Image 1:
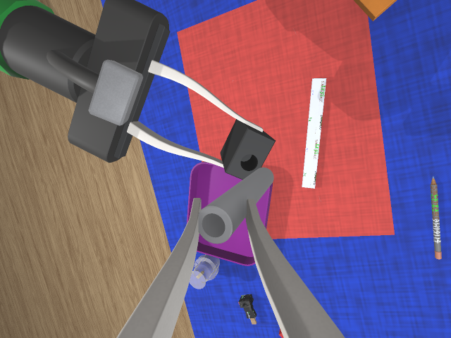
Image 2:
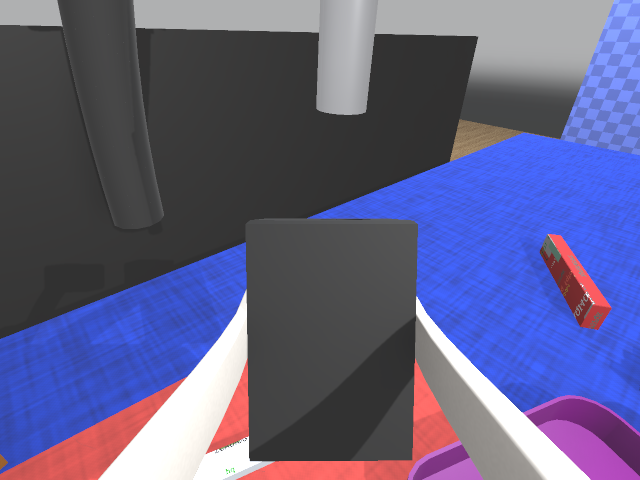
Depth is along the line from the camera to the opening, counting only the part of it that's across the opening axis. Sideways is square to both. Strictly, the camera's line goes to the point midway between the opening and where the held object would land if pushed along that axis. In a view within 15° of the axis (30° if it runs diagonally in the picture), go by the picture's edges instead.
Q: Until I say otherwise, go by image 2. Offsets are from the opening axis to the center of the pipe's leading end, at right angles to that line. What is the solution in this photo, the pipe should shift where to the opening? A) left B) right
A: B
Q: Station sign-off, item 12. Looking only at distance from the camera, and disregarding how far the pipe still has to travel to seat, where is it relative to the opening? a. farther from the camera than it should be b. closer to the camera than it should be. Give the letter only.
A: a
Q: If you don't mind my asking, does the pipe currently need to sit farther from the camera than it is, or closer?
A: closer
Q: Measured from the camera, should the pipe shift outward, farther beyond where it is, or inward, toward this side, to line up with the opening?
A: Inward
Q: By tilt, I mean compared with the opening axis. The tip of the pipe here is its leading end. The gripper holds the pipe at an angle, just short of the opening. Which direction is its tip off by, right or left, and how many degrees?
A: Left, 4 degrees
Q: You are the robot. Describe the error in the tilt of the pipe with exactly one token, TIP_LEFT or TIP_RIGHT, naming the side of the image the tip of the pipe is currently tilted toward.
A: TIP_LEFT
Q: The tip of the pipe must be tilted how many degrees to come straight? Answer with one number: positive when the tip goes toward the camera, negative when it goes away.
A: +27°
